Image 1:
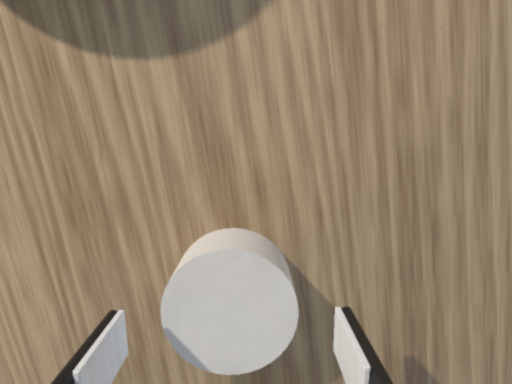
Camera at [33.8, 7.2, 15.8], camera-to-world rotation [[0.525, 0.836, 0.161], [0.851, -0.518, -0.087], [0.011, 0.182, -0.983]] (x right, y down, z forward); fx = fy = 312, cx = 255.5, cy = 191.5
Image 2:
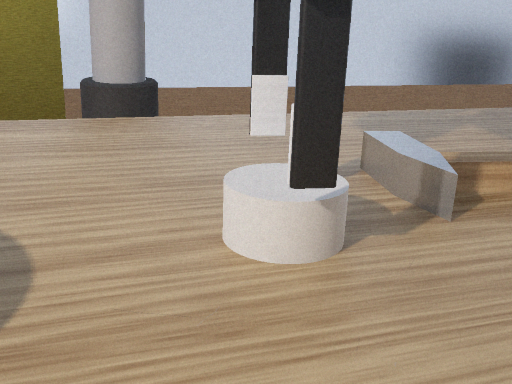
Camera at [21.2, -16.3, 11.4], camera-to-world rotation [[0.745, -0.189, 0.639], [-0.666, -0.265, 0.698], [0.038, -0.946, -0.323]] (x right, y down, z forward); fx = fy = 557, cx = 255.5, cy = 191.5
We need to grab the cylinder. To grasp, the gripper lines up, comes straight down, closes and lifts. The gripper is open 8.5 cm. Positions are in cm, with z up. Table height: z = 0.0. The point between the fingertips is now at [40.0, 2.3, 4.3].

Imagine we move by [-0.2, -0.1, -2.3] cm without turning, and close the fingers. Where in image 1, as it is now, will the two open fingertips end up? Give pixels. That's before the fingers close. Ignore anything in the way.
[140, 300] and [317, 297]

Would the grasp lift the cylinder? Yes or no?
Yes

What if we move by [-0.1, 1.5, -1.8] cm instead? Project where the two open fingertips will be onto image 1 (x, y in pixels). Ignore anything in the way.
[168, 290] and [351, 287]

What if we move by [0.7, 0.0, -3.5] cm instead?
[161, 300] and [323, 298]

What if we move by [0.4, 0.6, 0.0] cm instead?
[145, 331] and [352, 328]
